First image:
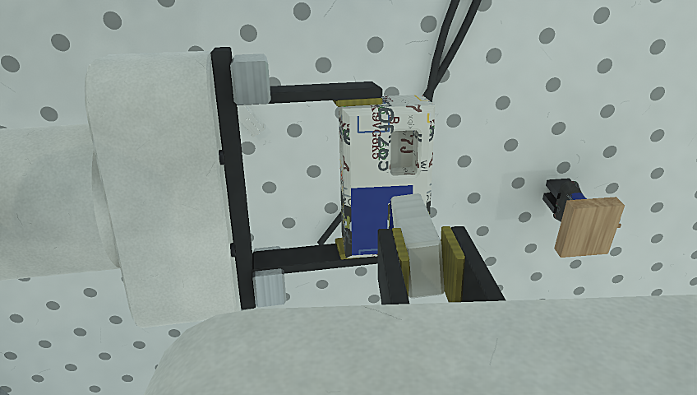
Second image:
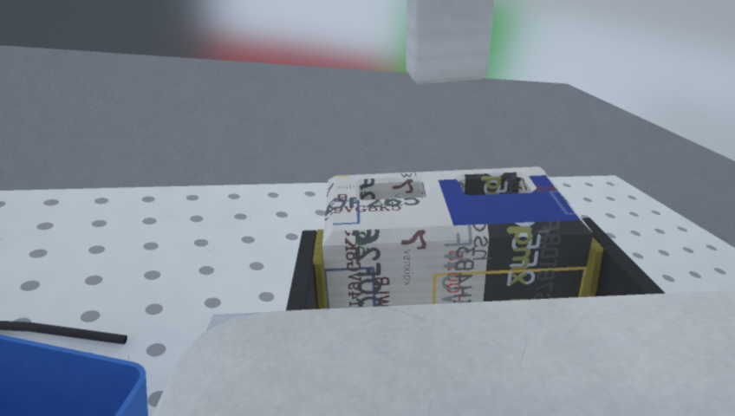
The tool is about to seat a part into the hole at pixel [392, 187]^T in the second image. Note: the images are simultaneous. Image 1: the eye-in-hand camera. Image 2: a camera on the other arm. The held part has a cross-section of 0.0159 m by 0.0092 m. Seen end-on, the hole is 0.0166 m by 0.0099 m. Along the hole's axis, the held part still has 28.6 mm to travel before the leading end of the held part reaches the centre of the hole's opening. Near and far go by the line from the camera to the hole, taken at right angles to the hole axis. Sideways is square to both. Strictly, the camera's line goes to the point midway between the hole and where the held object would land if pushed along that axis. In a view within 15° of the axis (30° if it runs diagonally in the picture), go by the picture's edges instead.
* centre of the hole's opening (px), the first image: (404, 154)
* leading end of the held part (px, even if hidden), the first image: (407, 217)
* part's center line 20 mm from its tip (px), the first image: (417, 248)
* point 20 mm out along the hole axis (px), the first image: (417, 172)
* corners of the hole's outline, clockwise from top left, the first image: (391, 131), (419, 130), (417, 175), (390, 176)
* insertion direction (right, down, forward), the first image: [-0.09, -0.37, 0.93]
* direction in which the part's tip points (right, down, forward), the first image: [-0.02, -0.37, 0.93]
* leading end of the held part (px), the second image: (445, 76)
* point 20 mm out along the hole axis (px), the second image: (391, 110)
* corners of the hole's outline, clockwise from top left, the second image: (358, 180), (422, 177), (427, 195), (359, 198)
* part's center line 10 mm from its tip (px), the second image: (448, 28)
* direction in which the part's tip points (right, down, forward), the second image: [0.03, 0.84, 0.54]
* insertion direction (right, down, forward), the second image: [0.04, 0.88, 0.48]
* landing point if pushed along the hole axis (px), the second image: (441, 194)
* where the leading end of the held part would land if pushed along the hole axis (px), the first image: (391, 185)
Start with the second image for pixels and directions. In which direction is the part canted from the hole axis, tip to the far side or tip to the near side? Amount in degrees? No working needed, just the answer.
4 degrees to the far side
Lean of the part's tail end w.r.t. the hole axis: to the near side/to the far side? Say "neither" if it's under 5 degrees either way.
neither
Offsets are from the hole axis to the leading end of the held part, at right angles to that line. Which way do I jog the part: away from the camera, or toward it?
away
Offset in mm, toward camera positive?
3.2 mm
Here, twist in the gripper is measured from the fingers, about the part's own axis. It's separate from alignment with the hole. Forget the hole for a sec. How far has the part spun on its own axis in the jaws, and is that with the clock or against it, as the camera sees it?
6 degrees against the clock
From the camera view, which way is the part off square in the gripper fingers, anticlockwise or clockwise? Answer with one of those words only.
anticlockwise
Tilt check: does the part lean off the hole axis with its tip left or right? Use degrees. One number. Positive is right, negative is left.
-1
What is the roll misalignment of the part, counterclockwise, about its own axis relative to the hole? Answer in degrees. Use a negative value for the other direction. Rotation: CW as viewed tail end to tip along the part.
6
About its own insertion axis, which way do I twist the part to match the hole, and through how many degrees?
Clockwise, through 6 degrees.
